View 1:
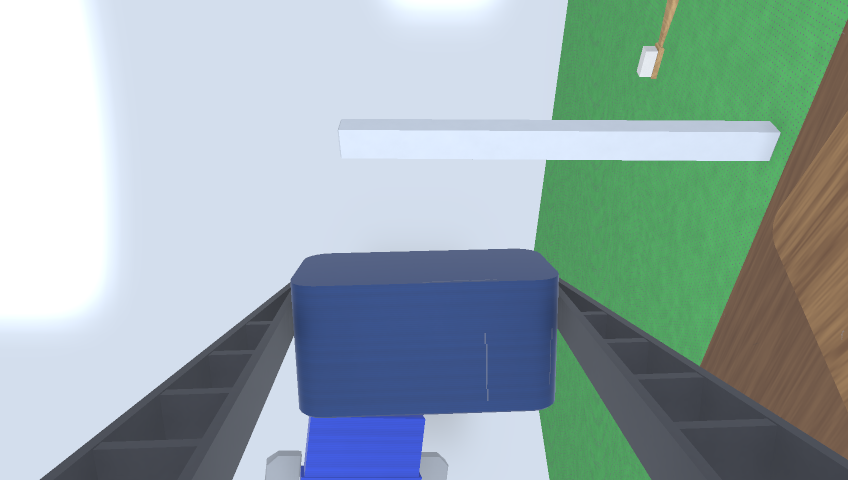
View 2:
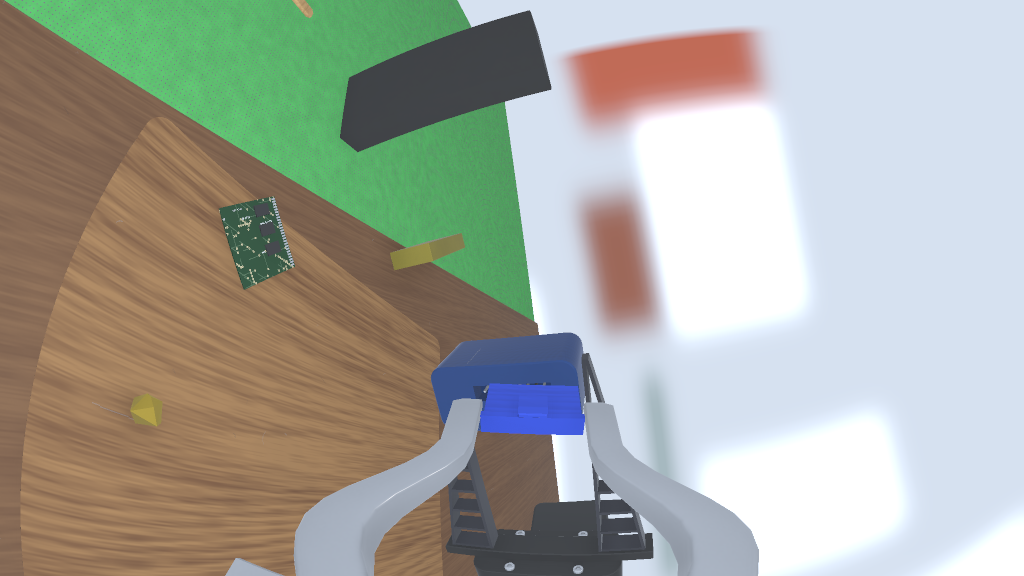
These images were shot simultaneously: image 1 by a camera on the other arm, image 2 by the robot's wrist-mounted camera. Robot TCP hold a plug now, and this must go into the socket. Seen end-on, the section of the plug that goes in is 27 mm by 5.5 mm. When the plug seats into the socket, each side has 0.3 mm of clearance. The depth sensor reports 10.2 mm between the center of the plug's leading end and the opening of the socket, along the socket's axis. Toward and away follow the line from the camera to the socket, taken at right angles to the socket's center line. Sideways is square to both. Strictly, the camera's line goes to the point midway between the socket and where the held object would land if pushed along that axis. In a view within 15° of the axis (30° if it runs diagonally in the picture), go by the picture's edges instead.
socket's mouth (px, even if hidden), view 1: (410, 380)
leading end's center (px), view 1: (368, 412)
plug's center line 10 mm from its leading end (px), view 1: (363, 452)
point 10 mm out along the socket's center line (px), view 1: (411, 420)
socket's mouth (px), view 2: (512, 392)
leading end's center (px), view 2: (533, 391)
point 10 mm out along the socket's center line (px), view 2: (505, 406)
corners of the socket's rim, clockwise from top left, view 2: (472, 386), (550, 382), (553, 398), (476, 401)
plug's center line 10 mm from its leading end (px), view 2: (532, 411)
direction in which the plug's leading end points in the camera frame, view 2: [0.06, -0.35, 0.93]
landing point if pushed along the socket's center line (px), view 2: (539, 377)
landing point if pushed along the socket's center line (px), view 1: (366, 372)

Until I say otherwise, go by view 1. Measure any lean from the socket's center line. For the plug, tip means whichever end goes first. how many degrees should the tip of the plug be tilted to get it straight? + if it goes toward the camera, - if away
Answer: +8°

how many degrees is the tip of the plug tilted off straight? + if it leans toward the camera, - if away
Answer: -8°

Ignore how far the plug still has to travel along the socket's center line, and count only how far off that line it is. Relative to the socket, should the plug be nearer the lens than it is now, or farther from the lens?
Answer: Nearer

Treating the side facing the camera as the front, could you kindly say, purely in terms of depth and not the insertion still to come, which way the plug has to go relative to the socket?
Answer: Toward the front

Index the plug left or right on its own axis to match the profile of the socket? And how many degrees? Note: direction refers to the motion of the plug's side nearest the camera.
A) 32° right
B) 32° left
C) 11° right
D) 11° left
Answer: D

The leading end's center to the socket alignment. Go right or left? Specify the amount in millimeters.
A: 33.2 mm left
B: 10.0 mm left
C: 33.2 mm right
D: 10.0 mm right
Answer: D

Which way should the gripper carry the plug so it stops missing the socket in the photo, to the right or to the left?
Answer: It should carry it to the right.
